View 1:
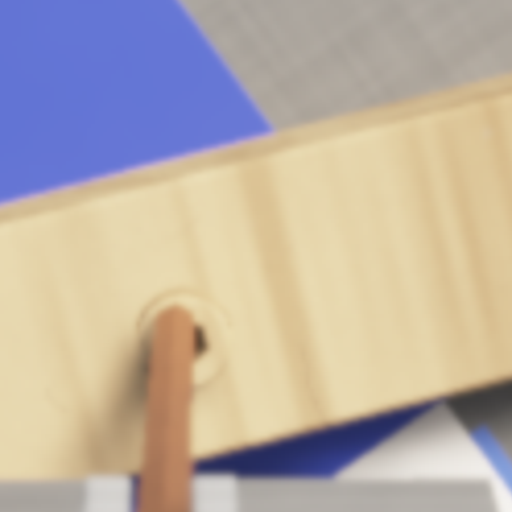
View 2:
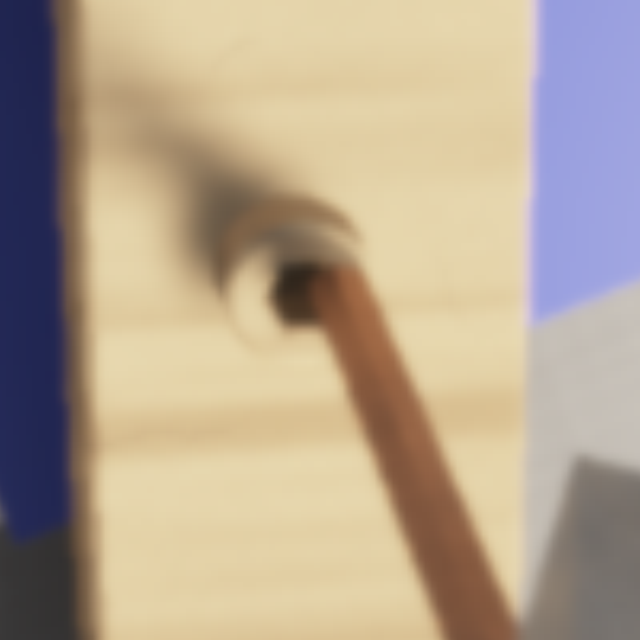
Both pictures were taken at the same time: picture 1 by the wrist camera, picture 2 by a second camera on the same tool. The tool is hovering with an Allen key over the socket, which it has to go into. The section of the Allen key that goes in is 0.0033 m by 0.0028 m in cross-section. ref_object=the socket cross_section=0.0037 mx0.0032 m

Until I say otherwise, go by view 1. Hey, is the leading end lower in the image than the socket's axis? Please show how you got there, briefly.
Leading end at (174, 322), socket at (184, 344)
Gap along the axis ≈ 0.2 mm
Pushed straight in, it lands at (174, 322)
Its miss has a component of 22.2 px up in the image
Scale that way ≈ 13.03 px/mm
Offset = 22.2 / 13.03 = 1.7 mm
=> No
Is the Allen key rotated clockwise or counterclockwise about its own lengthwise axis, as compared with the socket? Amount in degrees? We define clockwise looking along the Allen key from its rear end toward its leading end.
Clockwise, 15 degrees
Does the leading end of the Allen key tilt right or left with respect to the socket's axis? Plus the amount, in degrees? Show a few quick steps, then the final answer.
Leading end at (174, 322)
50 mm back along its center line: (165, 509)
If it were straight, that would be at (180, 504)
The difference has a component of 15.7 px left
At about 18.93 px/mm, that's 15.7 / 18.93 = 0.8 mm
Its rear end leans asin(0.8 / 50) = 1° that way, so its leading end points right
=> Right, 1 degree
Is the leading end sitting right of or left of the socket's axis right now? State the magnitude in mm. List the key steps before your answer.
Leading end at (174, 322), socket at (184, 344)
Gap along the axis ≈ 0.2 mm
Pushed straight in, it lands at (174, 322)
Its miss has a component of 9.4 px left
Scale that way ≈ 13.3 px/mm
Offset = 9.4 / 13.3 = 0.7 mm
=> Left, 0.7 mm
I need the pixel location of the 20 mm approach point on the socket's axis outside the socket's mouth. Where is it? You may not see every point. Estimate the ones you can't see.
(187, 405)
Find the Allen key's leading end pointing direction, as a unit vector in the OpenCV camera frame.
[0.02, -0.24, 0.97]
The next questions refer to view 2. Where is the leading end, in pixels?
(340, 291)
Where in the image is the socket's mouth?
(301, 297)
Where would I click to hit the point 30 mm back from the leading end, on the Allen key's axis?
(454, 570)
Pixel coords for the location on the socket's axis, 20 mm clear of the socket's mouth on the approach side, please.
(367, 479)
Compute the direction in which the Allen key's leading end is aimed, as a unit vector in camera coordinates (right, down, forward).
[-0.21, -0.47, 0.86]
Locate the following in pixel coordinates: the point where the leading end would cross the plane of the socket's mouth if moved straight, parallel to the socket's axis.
(339, 290)
